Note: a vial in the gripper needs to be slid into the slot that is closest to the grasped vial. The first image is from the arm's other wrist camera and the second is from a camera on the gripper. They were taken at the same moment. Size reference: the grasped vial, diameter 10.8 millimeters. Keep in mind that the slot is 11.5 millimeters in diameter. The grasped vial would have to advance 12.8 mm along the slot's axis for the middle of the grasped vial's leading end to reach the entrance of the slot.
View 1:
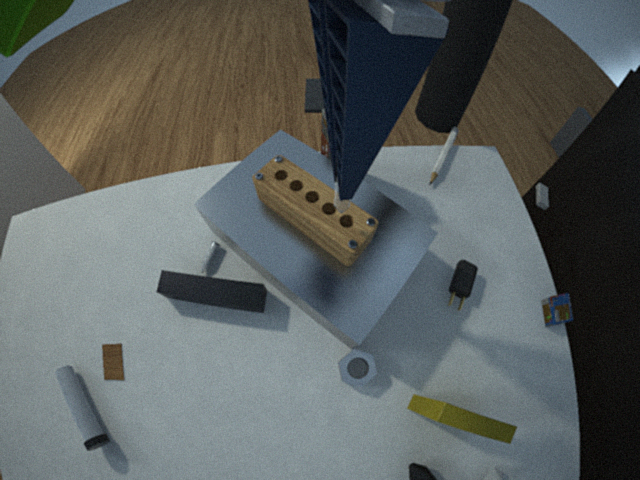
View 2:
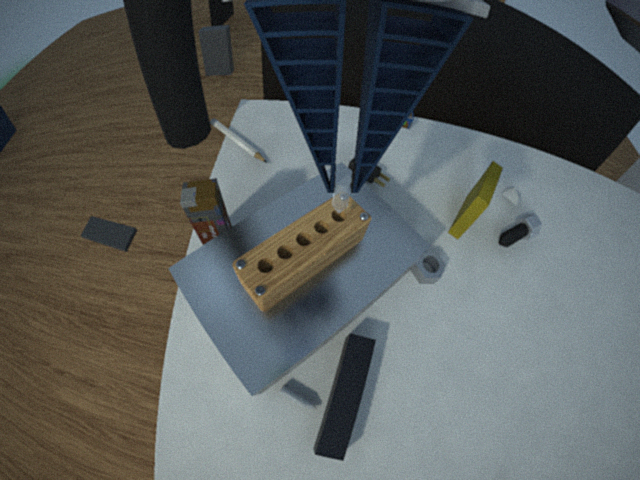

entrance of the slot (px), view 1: (346, 221)
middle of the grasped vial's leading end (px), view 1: (341, 211)
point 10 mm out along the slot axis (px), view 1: (348, 214)
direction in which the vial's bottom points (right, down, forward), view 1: [0.00, 0.46, 0.89]
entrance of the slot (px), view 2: (338, 215)
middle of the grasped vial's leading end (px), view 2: (338, 211)
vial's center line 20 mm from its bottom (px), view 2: (341, 194)
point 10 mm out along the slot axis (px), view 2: (340, 208)
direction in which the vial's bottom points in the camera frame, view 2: [-0.02, 0.47, 0.88]
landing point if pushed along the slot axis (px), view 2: (336, 221)
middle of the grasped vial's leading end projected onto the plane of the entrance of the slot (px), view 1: (339, 220)
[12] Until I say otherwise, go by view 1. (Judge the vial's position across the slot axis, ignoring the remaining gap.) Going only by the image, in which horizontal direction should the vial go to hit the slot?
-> Rightward
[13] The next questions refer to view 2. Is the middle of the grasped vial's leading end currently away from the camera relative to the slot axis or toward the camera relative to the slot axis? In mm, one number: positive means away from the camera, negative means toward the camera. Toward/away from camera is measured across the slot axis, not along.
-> -5.3
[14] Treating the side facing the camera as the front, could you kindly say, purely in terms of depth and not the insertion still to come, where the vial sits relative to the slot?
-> In front of it
